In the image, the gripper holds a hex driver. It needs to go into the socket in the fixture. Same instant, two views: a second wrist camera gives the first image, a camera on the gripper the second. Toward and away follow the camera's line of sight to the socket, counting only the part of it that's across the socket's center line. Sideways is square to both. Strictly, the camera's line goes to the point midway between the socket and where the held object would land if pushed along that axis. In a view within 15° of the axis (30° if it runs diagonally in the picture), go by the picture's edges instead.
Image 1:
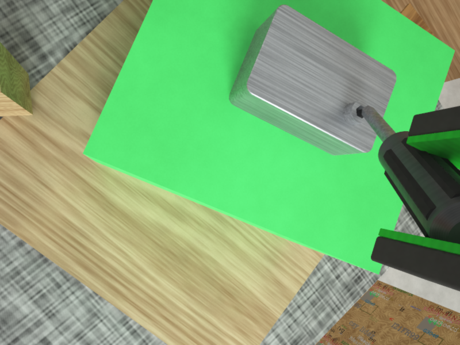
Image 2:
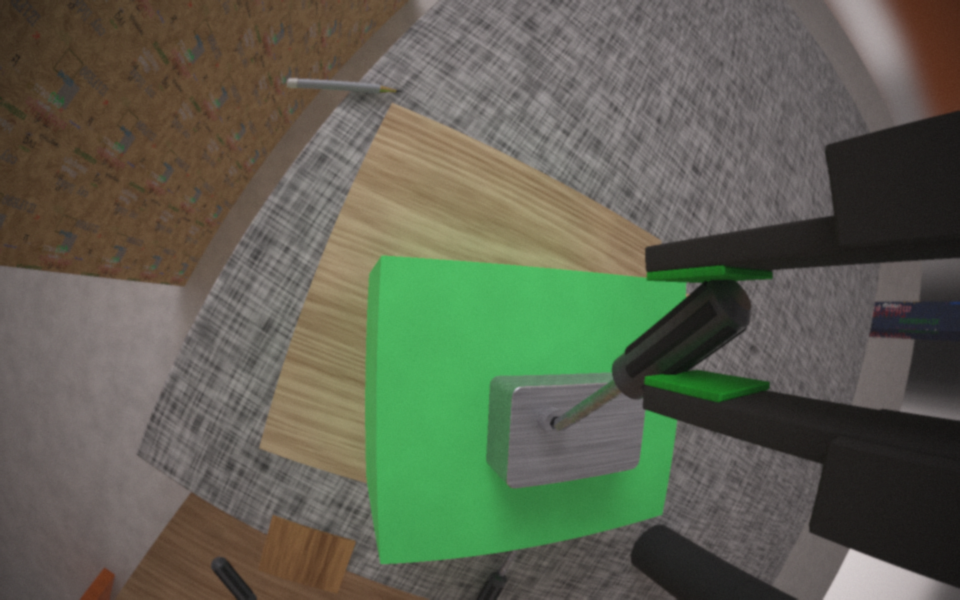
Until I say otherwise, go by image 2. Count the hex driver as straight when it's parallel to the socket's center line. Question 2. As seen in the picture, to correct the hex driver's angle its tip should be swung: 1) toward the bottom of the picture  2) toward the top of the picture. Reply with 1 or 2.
2
